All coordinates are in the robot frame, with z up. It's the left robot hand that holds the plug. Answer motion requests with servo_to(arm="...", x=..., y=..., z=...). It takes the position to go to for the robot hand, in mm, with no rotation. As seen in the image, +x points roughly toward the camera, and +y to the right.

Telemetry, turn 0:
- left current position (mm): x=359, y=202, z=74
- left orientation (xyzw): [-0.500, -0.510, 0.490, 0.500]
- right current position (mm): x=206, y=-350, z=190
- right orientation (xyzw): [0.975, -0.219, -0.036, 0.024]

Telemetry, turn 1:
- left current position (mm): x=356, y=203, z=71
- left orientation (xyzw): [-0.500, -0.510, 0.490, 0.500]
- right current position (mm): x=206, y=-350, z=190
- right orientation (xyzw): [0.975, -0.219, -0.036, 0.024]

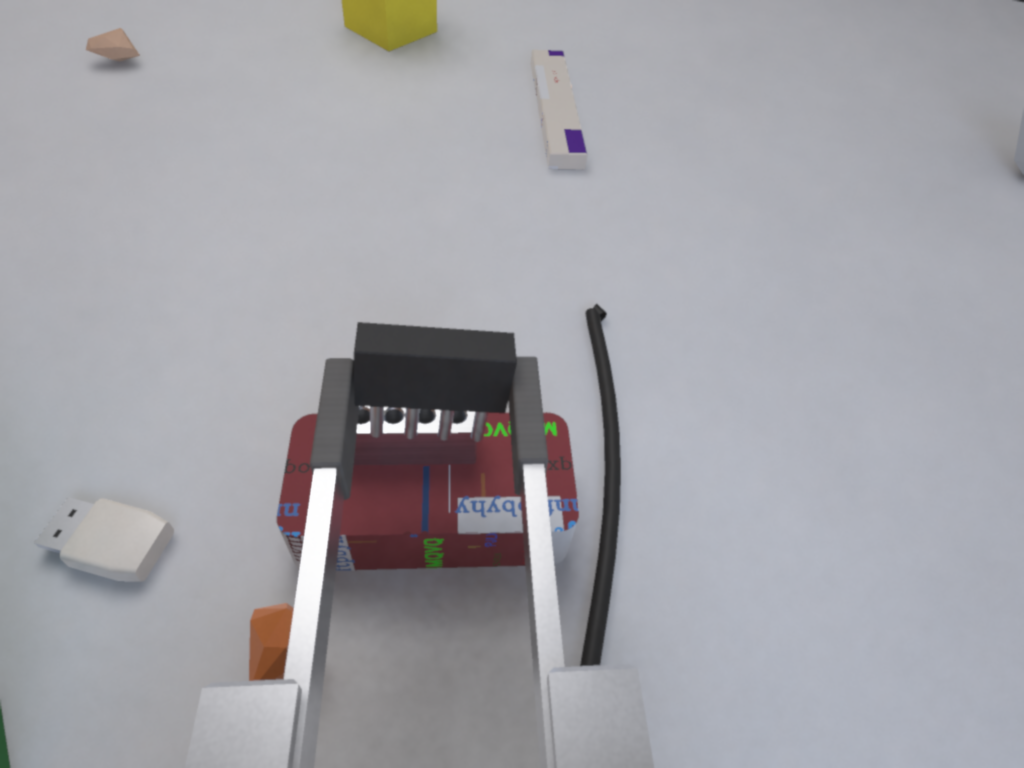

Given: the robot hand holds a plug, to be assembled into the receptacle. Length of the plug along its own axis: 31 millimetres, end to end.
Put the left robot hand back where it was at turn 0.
servo_to(arm="left", x=359, y=202, z=74)
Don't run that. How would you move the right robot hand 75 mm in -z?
servo_to(arm="right", x=206, y=-350, z=115)
